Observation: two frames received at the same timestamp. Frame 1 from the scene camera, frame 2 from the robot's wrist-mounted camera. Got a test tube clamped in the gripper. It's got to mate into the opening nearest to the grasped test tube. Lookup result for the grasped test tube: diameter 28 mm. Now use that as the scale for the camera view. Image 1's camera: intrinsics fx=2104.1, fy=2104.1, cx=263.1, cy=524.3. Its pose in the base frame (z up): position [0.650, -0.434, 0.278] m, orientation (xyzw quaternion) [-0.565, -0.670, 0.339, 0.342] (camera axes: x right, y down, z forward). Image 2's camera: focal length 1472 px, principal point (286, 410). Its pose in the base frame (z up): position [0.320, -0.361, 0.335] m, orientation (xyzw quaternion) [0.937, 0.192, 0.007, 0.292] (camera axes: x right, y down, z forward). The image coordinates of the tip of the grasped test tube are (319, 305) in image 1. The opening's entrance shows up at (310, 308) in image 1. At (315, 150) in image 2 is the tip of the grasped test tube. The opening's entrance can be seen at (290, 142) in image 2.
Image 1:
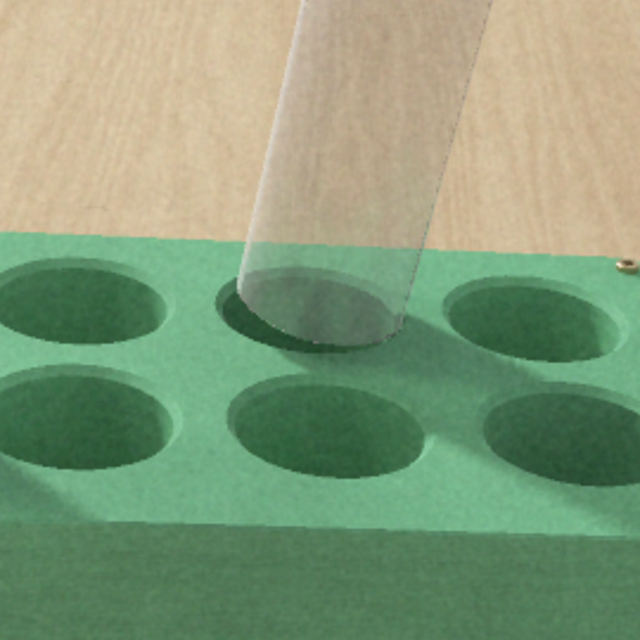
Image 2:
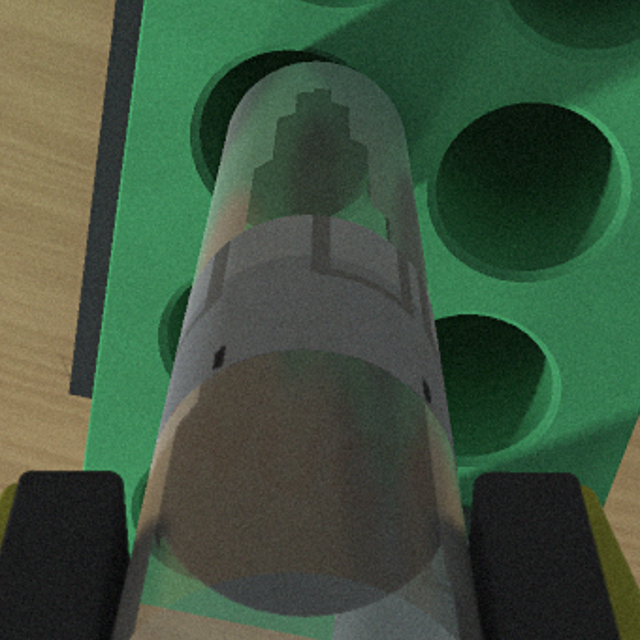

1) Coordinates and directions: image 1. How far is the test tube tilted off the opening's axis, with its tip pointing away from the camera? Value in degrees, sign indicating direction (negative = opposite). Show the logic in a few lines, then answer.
If it were straight, the test tube would be seen about 64° from end-on
It's seen about 62° from end-on
Its tail end leans 64 - 62 = 2° nearer to the camera, so its tip points further from the camera
So: +2

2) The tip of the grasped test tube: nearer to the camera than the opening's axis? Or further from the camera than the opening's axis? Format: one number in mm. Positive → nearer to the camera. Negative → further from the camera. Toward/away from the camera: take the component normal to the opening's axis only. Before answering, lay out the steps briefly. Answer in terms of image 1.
Image 1: tip at (319, 305), opening at (310, 308)
Image 2: tip at (315, 150), opening at (290, 142)
Let g be the gap along the axis, d the offset away from image 1's camera, and s the offset to the right in image 1
s ≈ 1.5 mm
In image 1 it looks 0.7 mm out along the axis: 0.89 g + 0.45 d = 0.7
In image 2 it looks 4.1 mm across the axis (right is positive): -1.0 d + 0.09 s = 4.1
Solving: g = 2.8 mm, d = -4.0 mm
So: +4.0
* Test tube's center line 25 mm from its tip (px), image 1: (354, 169)
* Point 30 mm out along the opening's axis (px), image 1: (326, 140)
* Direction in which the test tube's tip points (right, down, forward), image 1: [-0.21, 0.80, 0.56]
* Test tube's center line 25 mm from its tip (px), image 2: (314, 202)
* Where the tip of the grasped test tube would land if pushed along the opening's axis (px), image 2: (317, 142)
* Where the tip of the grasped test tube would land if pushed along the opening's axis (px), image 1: (317, 320)
